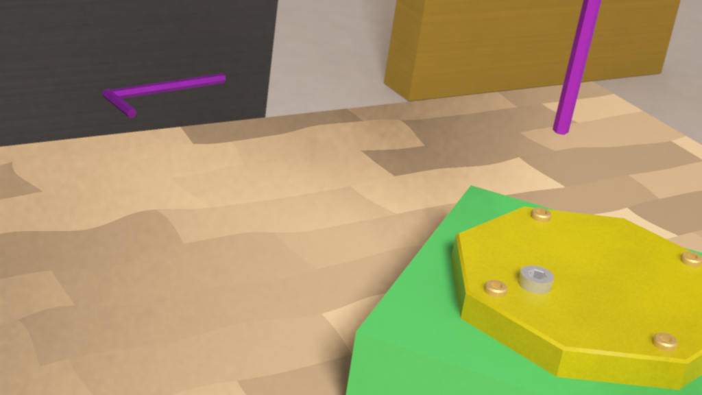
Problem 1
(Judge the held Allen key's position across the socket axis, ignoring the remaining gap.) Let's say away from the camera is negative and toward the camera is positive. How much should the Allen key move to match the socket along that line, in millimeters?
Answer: -7.4 mm

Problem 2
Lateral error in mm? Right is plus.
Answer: -2.5 mm

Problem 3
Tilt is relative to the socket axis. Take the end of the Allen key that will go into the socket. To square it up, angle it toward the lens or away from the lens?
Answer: Toward the lens

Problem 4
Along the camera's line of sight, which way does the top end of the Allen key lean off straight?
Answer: Toward the camera

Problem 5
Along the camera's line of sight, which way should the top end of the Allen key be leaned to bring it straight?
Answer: Away from the camera
